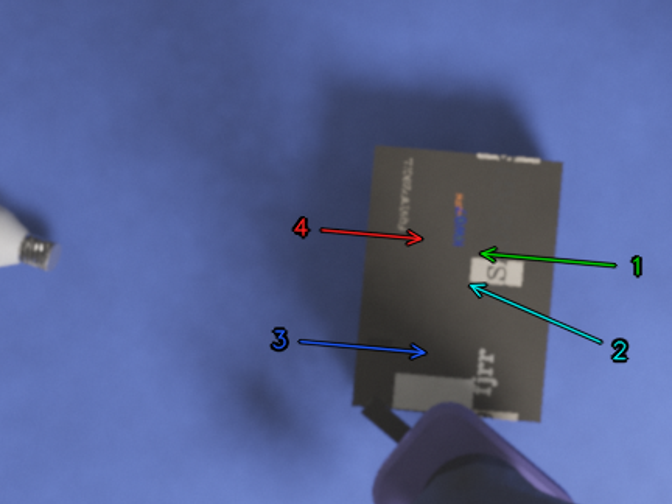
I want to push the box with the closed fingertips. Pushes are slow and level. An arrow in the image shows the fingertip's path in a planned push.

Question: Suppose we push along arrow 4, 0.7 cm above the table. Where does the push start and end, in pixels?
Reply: From [321, 230] to [420, 238]

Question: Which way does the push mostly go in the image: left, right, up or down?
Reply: right

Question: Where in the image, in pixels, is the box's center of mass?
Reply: [457, 284]

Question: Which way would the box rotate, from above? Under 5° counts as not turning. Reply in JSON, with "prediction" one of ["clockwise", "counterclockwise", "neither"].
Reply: {"prediction": "clockwise"}
